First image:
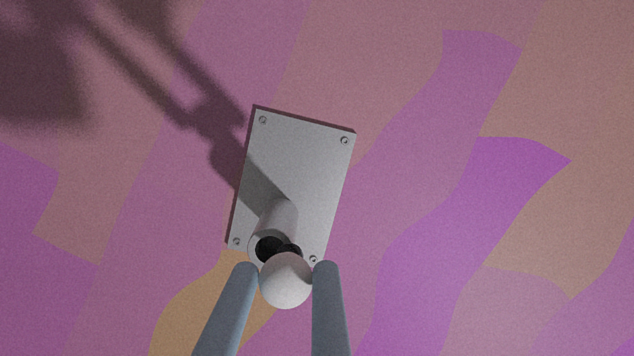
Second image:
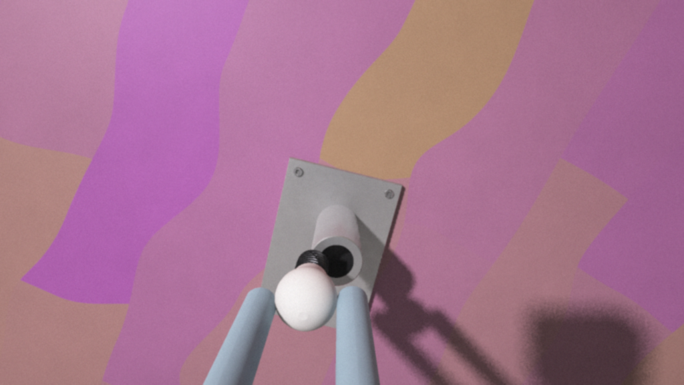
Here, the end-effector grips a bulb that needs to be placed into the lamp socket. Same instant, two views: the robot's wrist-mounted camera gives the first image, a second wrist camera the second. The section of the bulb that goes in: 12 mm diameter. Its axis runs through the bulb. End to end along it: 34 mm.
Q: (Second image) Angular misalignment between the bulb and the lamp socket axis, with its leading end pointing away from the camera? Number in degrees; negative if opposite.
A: -4
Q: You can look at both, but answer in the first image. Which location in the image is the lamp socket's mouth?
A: [270, 250]
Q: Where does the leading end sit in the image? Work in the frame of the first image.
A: [289, 255]
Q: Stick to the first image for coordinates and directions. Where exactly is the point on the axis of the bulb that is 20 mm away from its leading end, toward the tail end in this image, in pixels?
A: [286, 274]
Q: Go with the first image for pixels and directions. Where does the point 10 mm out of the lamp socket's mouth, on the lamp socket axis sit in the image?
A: [267, 260]
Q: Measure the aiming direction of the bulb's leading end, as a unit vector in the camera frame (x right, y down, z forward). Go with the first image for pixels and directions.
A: [-0.03, -0.14, 0.99]
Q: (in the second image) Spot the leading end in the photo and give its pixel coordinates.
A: [312, 263]
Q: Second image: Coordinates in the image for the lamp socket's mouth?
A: [336, 261]
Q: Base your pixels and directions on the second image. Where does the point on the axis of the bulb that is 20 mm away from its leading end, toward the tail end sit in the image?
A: [307, 291]
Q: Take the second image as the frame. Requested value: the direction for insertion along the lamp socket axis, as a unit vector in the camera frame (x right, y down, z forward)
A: [-0.01, -0.21, 0.98]
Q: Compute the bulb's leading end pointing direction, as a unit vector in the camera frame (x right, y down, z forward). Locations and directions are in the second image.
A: [0.01, -0.27, 0.96]
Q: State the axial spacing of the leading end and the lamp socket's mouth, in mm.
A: 4
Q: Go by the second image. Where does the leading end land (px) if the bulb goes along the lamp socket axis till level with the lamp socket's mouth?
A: [313, 259]
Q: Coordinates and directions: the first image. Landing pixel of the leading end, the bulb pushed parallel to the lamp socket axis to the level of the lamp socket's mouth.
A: [290, 251]
